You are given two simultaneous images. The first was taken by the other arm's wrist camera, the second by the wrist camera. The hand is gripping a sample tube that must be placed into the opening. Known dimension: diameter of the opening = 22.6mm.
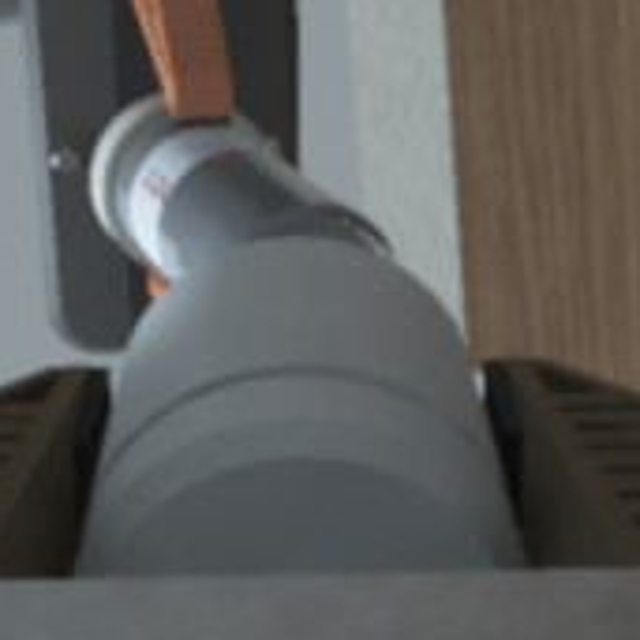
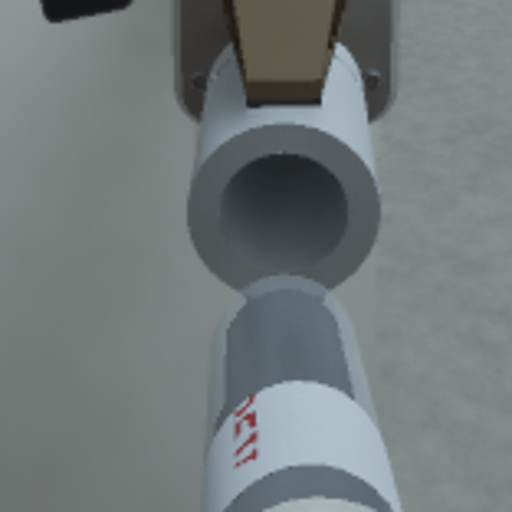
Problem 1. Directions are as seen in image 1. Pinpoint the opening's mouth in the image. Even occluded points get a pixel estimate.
(297, 403)
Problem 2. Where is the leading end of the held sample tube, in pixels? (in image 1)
(314, 299)
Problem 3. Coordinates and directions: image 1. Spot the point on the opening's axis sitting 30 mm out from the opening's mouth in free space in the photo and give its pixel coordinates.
(295, 286)
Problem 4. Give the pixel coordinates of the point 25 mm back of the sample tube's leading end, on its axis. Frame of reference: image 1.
(248, 240)
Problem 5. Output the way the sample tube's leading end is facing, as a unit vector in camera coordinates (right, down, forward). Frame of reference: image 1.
[0.34, 0.30, -0.89]
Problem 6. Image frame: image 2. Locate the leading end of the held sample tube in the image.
(283, 353)
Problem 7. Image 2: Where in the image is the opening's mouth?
(283, 213)
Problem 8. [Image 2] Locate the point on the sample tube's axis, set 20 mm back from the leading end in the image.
(291, 437)
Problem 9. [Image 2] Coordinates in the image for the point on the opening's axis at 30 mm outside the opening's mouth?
(282, 361)
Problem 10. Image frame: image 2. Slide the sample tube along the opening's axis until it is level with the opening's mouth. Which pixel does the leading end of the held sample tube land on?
(284, 224)
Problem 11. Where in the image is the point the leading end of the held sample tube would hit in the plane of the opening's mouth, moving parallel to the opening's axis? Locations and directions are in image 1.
(320, 404)
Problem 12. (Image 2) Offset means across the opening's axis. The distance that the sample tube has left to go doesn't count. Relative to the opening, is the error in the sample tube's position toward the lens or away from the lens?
Away from the lens
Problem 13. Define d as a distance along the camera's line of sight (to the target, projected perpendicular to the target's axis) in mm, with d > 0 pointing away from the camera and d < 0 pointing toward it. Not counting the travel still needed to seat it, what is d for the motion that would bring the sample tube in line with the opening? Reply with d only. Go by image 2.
-2.1
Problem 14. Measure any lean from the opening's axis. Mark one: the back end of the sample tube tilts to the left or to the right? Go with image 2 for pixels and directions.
right
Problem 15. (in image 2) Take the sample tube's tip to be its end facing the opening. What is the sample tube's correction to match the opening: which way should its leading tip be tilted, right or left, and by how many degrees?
Right, 3 degrees
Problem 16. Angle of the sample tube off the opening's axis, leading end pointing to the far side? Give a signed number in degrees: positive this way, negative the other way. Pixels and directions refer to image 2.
19
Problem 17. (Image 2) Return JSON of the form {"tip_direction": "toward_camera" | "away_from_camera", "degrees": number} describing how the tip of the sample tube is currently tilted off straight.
{"tip_direction": "away_from_camera", "degrees": 19}
